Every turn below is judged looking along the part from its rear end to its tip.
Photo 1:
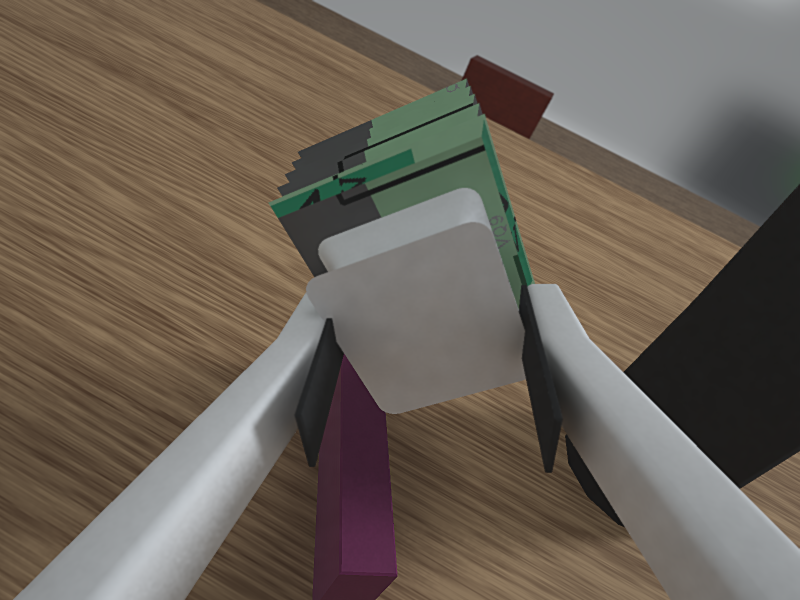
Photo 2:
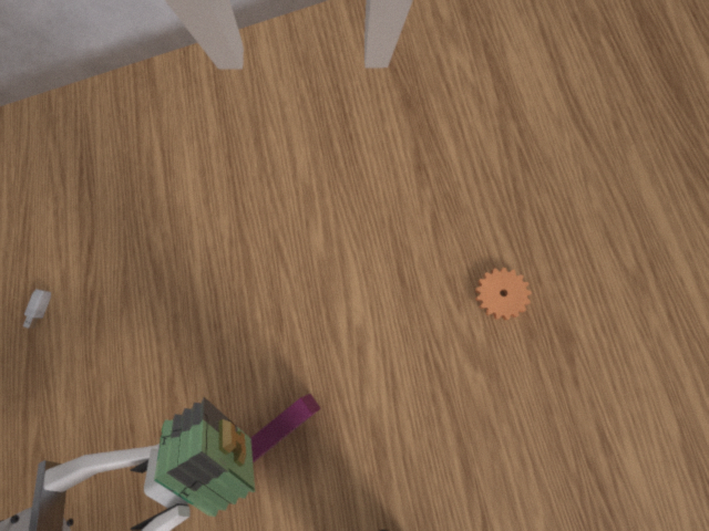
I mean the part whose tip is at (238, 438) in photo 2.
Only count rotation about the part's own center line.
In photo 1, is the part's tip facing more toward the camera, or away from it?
away
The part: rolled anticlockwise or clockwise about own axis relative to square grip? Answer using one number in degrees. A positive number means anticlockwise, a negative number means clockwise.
18.9
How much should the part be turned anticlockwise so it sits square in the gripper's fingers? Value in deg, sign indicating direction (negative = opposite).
-18.9
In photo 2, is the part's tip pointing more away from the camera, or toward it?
toward
